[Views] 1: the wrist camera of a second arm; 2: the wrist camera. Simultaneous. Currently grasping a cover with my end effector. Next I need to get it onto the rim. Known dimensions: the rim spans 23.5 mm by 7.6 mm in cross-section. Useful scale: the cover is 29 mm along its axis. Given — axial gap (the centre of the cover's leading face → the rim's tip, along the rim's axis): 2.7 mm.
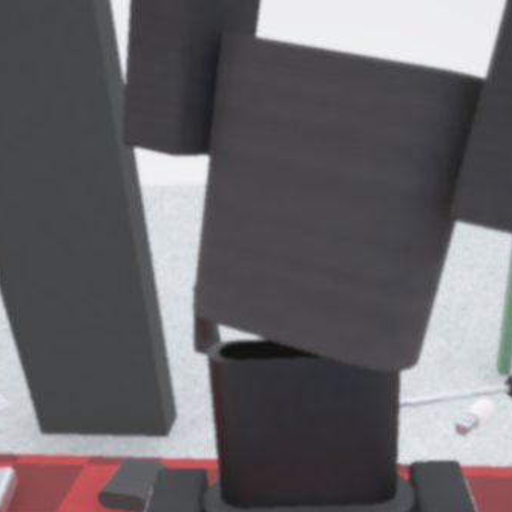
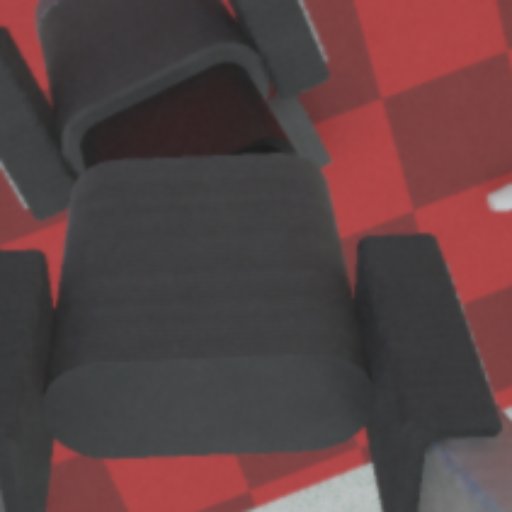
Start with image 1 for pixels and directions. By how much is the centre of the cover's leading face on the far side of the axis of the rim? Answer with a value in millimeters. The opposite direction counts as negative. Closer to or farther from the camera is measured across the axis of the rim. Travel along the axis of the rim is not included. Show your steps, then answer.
Image 1: leading end at (303, 332), rim at (304, 348)
Image 2: leading end at (199, 199), rim at (201, 200)
Let g be the gap along the axis, d the offset away from image 1's camera, and s the offset to the right in image 1
s ≈ -0.1 mm
In image 1 it looks 1.8 mm out along the axis: 0.93 g + 0.36 d = 1.8
In image 2 it looks -0.1 mm out along the axis: 0.56 g + 0.83 d + 0.07 s = -0.1
Solving: g = 2.7 mm, d = -1.9 mm
=> -1.9

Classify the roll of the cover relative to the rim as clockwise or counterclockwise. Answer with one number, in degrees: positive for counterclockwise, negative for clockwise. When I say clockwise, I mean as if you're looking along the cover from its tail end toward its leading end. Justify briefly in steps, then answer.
Across its leading end, its midline runs from (199, 302) to (416, 365)
Matched to the rim, that would run from (185, 313) to (417, 350)
So it's rolled about 21° clockwise
=> -21

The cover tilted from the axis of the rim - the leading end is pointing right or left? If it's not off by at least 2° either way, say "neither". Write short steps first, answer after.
Leading end at (303, 332)
20 mm back along its center line: (336, 152)
If it were straight, that would be at (297, 149)
The difference has a component of 39.2 px right
At about 9.67 px/mm, that's 39.2 / 9.67 = 4.1 mm
Its tail end leans asin(4.1 / 20) = 12° that way, so its leading end points left
=> left

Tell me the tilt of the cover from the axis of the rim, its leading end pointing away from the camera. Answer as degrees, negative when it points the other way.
0
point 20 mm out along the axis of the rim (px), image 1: (298, 175)
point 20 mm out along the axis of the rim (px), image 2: (246, 311)
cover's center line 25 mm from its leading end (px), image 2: (207, 372)
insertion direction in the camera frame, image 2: [-0.20, -0.45, 0.87]
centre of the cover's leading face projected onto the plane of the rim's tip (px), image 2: (194, 186)
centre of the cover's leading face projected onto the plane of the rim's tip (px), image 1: (303, 354)

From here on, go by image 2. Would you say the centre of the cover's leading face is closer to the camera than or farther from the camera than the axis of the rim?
closer
